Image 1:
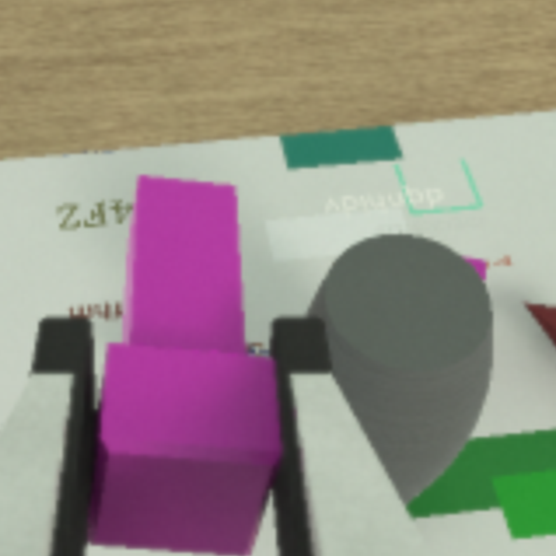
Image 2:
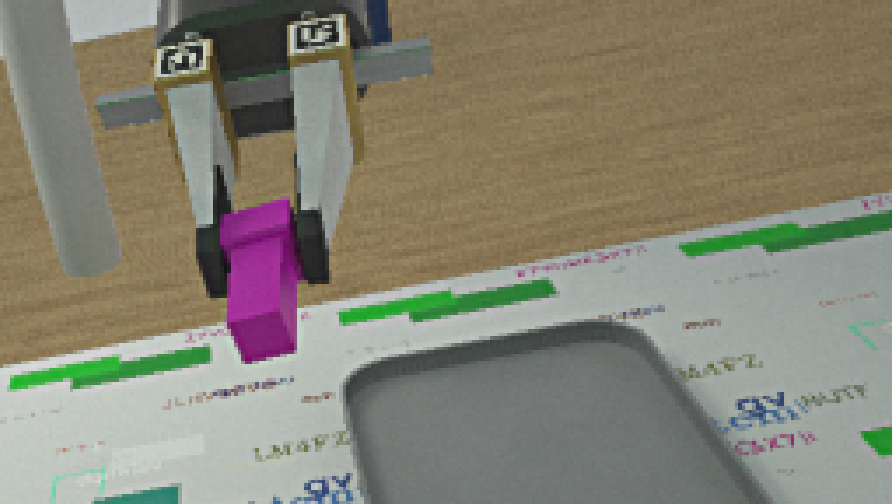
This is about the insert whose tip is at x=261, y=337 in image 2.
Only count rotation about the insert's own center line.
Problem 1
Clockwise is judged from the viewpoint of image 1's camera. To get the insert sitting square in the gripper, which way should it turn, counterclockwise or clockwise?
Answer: counterclockwise

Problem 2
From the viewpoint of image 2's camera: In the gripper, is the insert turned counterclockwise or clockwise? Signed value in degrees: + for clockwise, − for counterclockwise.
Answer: -8
